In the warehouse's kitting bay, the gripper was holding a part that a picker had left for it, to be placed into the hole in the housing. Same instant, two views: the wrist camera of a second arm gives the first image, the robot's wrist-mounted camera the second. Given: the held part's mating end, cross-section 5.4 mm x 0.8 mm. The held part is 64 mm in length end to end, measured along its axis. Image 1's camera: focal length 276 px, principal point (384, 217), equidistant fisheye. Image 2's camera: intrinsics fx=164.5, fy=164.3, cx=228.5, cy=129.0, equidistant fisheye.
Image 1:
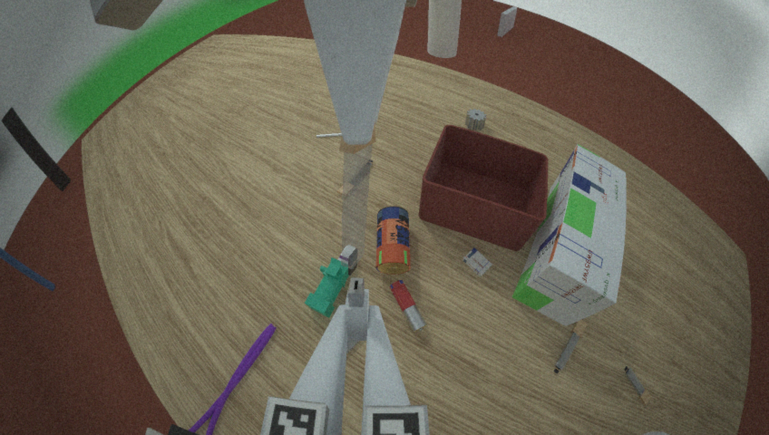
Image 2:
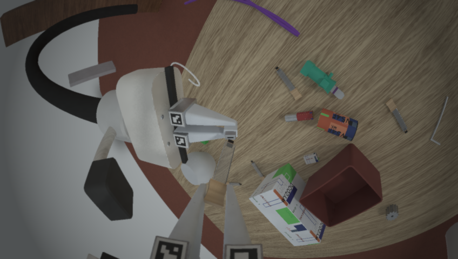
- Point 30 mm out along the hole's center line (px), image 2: (229, 159)
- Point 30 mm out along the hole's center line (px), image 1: (351, 209)
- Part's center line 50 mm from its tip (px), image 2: (217, 186)
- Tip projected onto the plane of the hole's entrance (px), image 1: (353, 283)
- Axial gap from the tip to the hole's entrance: 6 mm
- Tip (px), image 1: (352, 271)
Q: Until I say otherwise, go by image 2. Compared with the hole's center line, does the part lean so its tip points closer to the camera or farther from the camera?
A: Closer
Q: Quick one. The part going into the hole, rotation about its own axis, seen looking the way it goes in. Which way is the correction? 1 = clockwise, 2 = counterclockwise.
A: 2
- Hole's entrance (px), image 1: (356, 284)
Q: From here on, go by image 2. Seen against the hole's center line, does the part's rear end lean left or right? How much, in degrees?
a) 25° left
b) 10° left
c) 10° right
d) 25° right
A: b
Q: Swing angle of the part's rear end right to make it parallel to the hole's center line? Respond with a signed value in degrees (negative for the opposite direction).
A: 10
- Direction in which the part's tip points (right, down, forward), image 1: [-0.10, 0.85, 0.52]
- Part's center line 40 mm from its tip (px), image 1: (357, 168)
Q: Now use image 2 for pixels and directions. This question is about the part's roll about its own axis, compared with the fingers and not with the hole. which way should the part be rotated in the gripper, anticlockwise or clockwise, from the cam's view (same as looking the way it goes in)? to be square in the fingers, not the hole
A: anticlockwise
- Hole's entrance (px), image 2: (230, 137)
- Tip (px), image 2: (231, 140)
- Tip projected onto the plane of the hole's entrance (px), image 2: (231, 136)
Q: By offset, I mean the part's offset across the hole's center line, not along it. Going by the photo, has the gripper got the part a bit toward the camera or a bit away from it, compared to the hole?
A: A bit toward the camera, 1 mm.
